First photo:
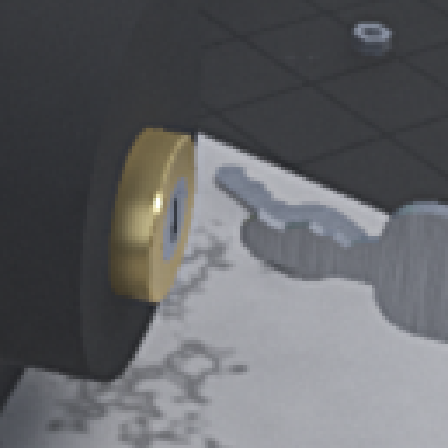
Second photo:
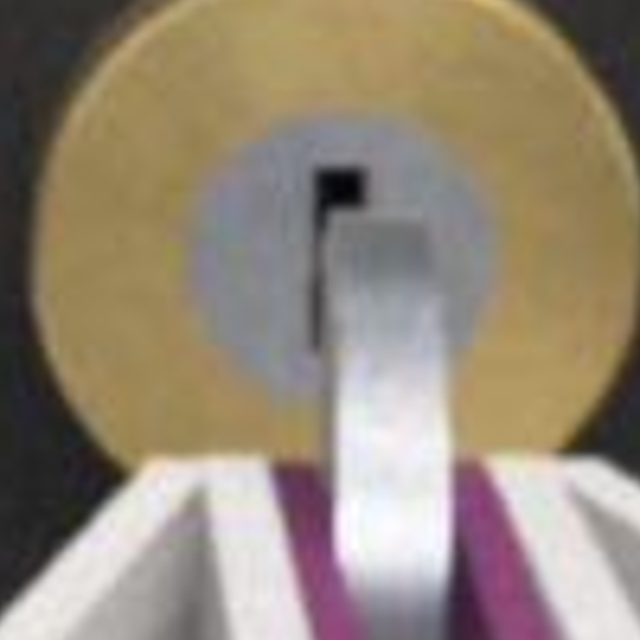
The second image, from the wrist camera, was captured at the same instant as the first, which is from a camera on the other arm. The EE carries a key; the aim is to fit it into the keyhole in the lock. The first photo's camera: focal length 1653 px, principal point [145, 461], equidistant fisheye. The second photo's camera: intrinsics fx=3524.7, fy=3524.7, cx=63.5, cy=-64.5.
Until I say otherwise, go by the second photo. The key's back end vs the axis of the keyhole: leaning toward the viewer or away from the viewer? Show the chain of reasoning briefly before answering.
If it were straight, the key would be seen about 17° from end-on
It's seen about 16° from end-on
Its back end leans 17 - 16 = 1° toward the viewer, so its tip points away from the viewer
Answer: toward

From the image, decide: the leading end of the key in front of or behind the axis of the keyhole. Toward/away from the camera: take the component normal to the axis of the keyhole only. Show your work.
The second photo: tip at [347, 312], keyhole at [339, 258]
The first photo: tip at [241, 230], keyhole at [174, 219]
Let g be the gap along the axis, d the offset away from the second photo's camera, and s the offset to the right in the second photo
s ≈ -0.4 mm
In the second photo it looks 2.4 mm out along the axis: 0.28 g + 0.96 d = 2.4
In the first photo it looks 11.6 mm out along the axis: 0.98 g + 0.17 d + 0.13 s = 11.6
Solving: g = 12.1 mm, d = -1.0 mm
Answer: in front

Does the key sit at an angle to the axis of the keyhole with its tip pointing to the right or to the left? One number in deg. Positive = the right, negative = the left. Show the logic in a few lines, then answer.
Tip at [347, 312]
30 mm back along its center line: [369, 536]
If it were straight, that would be at [421, 551]
The difference has a component of 44.9 px to the left
At about 27.64 px/mm, that's 44.9 / 27.64 = 1.6 mm
Its back end leans asin(1.6 / 30) = 3° that way, so its tip points to the right
Answer: 3
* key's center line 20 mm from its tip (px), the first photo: [354, 255]
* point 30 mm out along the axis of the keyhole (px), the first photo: [343, 252]
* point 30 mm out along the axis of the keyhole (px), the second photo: [404, 465]
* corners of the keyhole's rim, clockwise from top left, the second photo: [313, 165], [368, 165], [364, 351], [310, 351]
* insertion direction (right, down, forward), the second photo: [-0.01, -0.18, 0.98]
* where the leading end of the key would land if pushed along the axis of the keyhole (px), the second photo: [325, 240]
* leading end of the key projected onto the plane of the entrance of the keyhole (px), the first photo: [173, 217]
